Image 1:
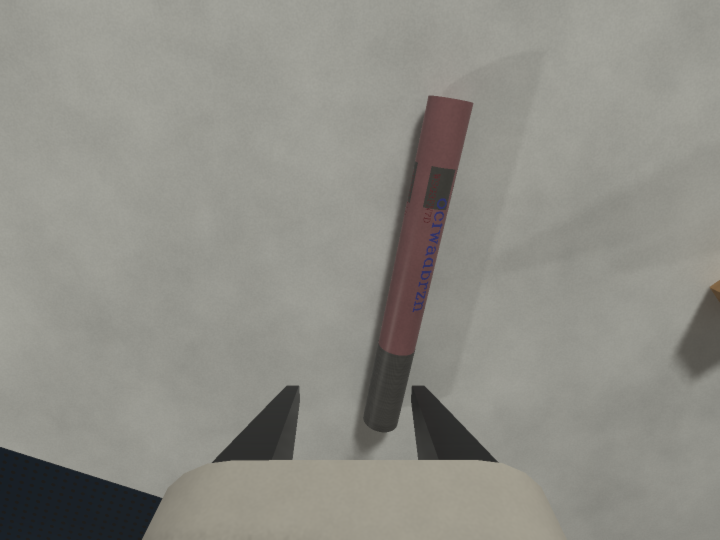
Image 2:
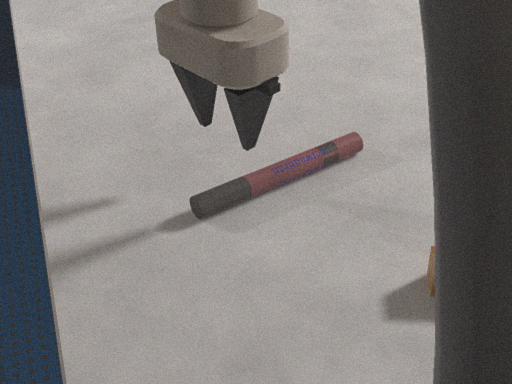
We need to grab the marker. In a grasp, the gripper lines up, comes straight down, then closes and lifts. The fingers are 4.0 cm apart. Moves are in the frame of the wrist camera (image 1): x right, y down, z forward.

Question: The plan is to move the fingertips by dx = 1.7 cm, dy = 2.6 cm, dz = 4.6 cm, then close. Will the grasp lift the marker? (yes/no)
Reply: yes

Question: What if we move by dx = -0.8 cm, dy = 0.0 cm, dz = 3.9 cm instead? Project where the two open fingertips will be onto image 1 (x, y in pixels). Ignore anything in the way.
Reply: (294, 368) and (383, 368)
